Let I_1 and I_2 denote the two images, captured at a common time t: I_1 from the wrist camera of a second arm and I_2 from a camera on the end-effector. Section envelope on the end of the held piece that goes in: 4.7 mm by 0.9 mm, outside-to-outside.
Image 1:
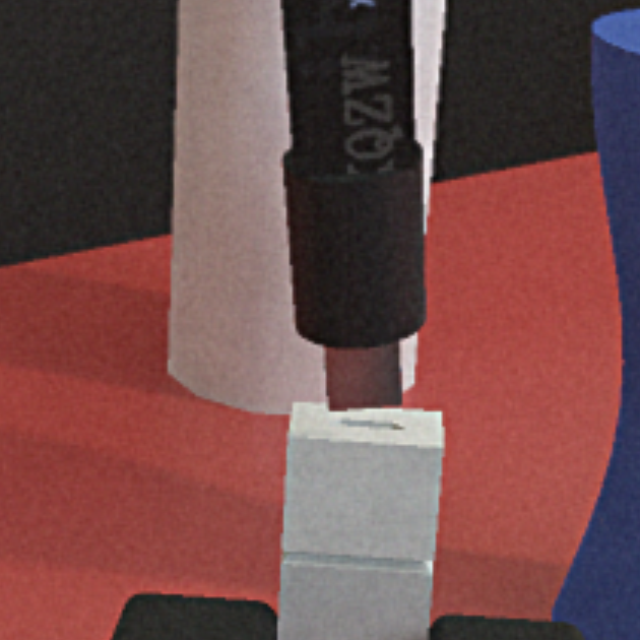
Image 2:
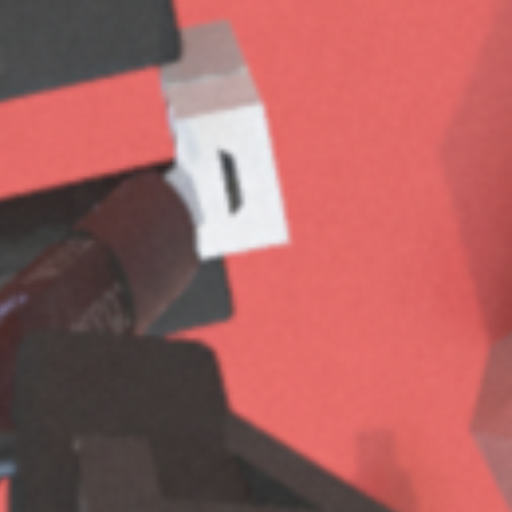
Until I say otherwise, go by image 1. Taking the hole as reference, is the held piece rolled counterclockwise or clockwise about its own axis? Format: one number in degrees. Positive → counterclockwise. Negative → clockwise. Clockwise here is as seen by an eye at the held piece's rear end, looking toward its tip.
7

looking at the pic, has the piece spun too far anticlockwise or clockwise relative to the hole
anticlockwise

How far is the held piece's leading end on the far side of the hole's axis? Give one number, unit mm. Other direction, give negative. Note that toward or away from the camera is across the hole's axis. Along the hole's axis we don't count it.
-2.8

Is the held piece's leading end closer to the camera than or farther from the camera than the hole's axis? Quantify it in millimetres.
2.8 mm closer

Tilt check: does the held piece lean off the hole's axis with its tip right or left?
Right

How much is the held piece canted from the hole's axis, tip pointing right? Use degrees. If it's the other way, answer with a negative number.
5

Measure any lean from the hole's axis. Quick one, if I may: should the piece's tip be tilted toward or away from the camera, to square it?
Toward
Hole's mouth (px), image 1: (366, 424)
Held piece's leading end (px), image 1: (364, 404)
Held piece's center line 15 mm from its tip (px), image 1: (355, 217)
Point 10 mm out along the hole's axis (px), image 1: (376, 278)
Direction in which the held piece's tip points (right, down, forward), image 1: [0.04, 0.77, 0.64]
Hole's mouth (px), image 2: (231, 181)
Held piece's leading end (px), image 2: (192, 198)
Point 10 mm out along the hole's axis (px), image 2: (247, 230)
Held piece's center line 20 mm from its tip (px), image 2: (90, 296)
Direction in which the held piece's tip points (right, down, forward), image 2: [0.41, -0.16, 0.90]
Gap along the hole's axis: 2.5 mm
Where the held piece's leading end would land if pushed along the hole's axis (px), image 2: (189, 186)
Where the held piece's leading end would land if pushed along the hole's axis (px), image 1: (362, 440)

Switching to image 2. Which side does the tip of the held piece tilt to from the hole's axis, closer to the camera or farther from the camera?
Farther
